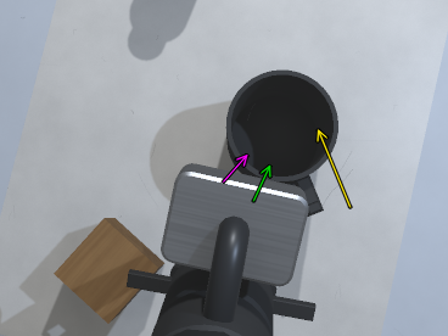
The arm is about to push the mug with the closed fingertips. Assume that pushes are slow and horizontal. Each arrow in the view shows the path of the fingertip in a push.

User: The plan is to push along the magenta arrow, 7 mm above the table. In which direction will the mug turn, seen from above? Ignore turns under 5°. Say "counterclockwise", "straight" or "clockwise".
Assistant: clockwise
